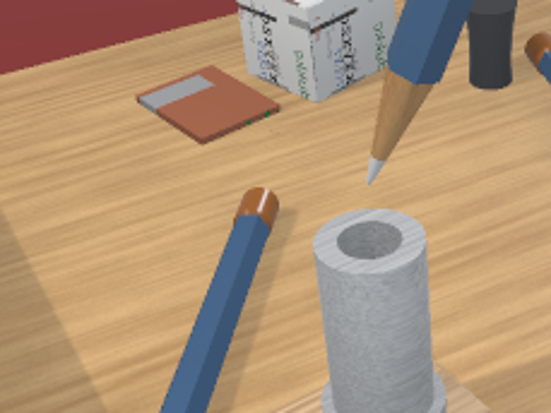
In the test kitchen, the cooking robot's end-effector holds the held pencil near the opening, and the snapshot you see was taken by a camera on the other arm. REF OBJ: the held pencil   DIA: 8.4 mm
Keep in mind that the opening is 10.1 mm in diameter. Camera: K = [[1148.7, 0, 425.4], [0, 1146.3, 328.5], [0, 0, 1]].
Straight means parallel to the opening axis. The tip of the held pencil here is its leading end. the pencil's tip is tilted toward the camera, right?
no
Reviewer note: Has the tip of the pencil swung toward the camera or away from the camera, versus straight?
The tip has swung 4.7° away from the camera.
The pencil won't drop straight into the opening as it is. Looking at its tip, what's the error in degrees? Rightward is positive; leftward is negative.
-21.5°
